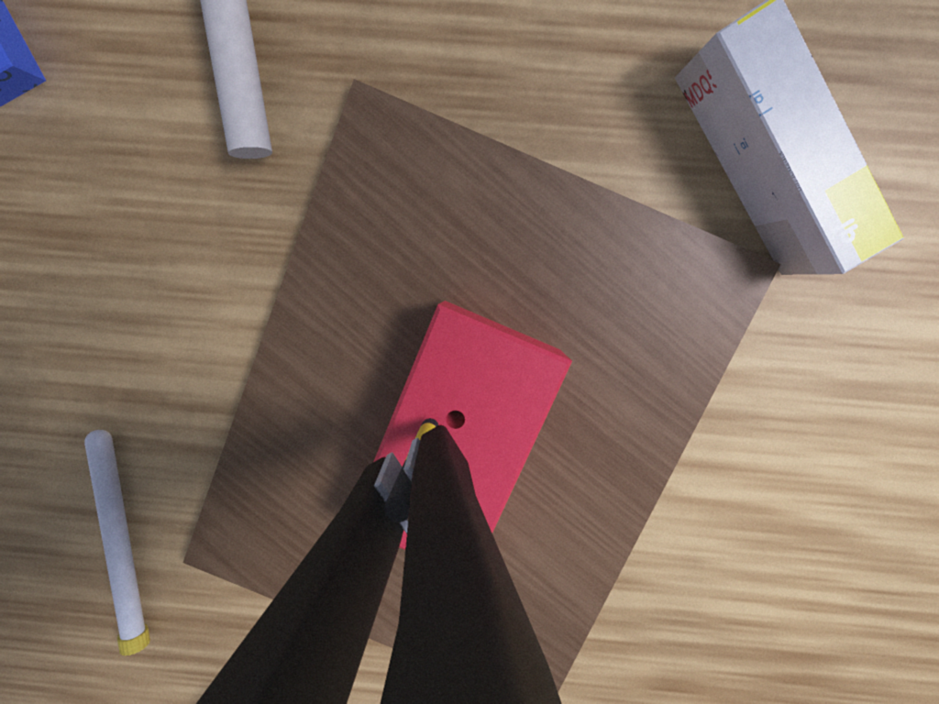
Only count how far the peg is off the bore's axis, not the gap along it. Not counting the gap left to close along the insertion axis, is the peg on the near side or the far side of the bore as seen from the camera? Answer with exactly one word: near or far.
far

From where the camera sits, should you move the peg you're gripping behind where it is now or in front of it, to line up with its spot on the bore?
In front

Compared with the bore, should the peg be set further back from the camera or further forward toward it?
Further forward

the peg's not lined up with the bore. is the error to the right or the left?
to the left

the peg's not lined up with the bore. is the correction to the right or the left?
to the right

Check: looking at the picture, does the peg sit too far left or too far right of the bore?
Too far left
